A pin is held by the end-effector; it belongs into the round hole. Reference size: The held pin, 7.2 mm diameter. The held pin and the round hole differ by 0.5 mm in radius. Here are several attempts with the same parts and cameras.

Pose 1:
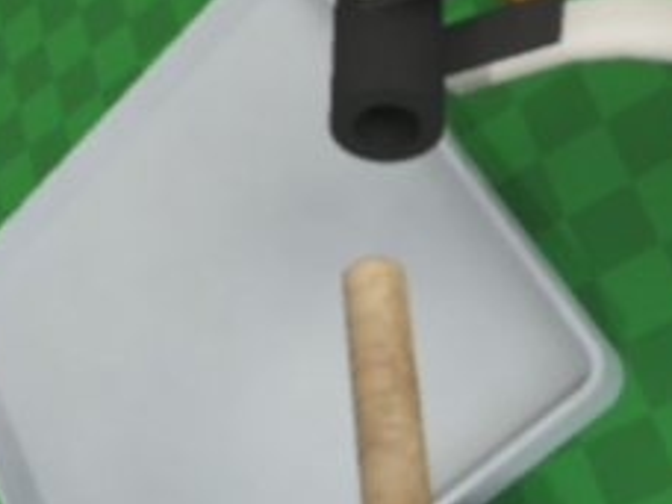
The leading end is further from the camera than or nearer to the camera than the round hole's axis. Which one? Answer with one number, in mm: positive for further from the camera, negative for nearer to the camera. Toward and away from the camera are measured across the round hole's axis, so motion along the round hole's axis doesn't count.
1.5

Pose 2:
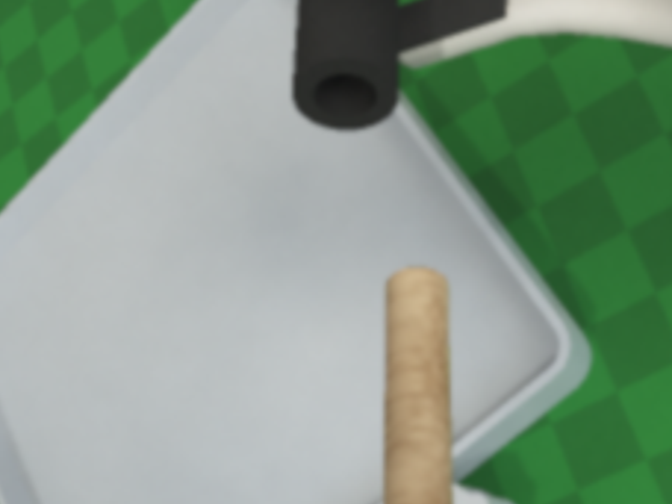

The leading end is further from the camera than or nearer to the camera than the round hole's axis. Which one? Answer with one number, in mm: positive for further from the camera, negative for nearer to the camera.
-2.2

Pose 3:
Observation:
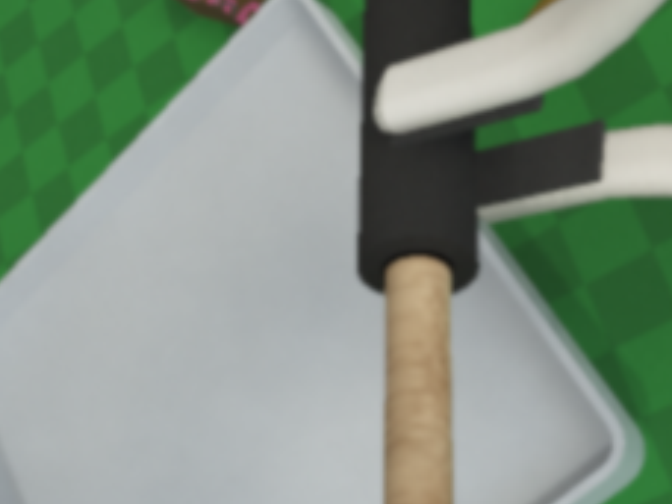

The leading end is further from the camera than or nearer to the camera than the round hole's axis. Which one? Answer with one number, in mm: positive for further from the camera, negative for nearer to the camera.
0.0

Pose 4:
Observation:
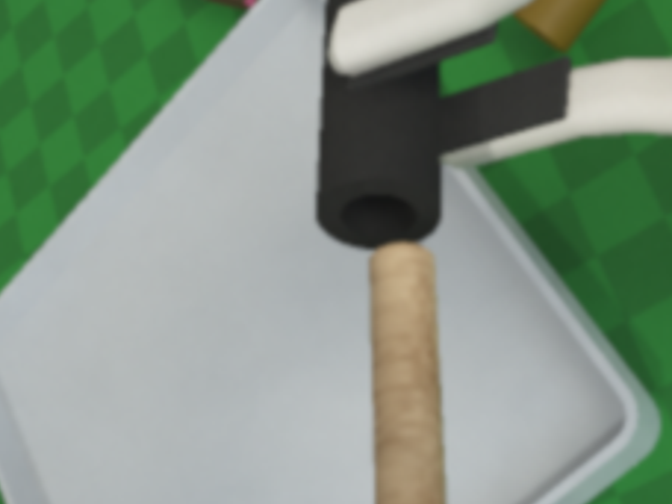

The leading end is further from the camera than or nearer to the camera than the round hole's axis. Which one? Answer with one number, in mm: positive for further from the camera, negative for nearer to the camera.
2.0
